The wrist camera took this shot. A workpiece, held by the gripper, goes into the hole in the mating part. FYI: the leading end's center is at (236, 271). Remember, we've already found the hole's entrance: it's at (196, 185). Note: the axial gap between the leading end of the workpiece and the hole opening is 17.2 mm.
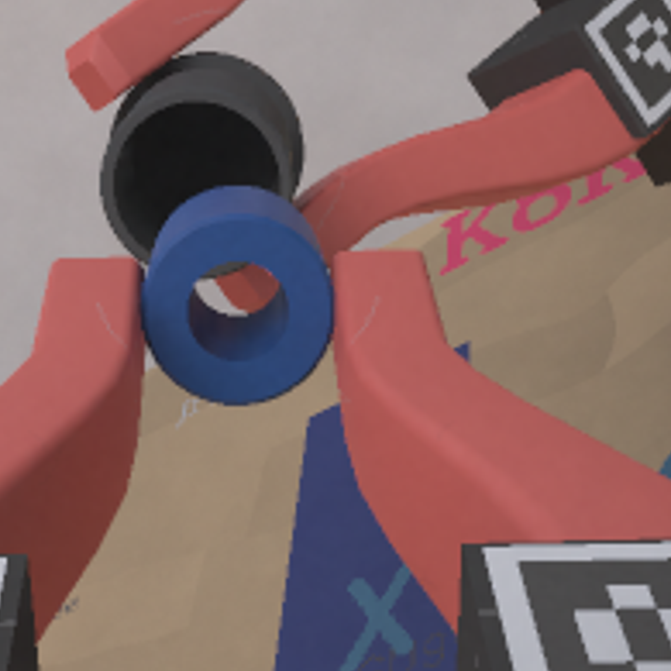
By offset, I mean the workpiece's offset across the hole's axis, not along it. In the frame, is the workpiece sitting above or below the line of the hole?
Below

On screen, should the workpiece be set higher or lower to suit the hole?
higher
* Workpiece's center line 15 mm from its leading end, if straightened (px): (233, 308)
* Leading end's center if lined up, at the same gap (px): (187, 213)
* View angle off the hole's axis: 8.9°
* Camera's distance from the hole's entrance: 16.4 cm

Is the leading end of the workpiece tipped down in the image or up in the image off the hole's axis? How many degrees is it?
Down, 1.7°

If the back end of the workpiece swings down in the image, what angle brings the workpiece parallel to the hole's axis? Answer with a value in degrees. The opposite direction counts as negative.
+1.7
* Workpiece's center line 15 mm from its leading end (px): (237, 302)
